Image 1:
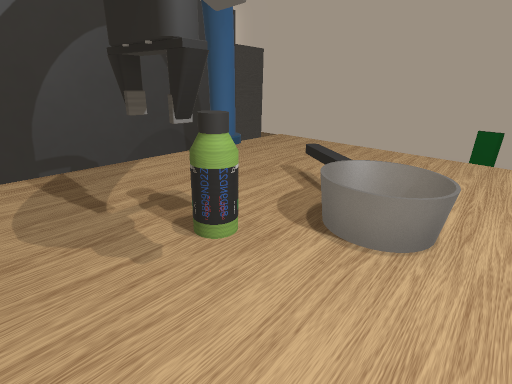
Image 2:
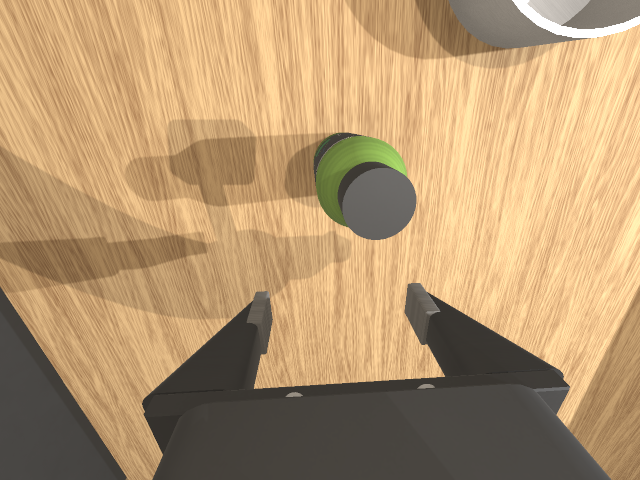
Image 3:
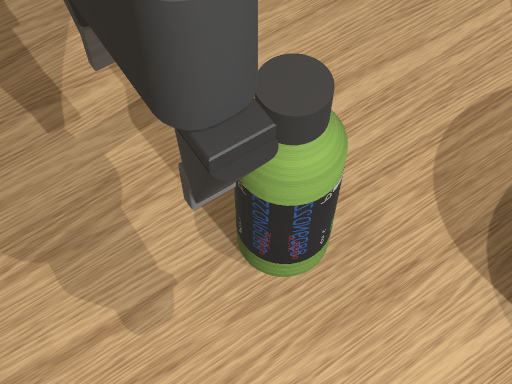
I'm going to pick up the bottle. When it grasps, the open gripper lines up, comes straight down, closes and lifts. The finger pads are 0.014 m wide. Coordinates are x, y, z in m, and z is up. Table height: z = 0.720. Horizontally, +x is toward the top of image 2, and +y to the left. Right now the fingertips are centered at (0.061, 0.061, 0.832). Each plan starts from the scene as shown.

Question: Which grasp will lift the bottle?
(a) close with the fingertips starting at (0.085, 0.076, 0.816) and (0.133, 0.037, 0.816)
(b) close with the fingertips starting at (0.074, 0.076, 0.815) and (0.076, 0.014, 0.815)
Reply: (a)
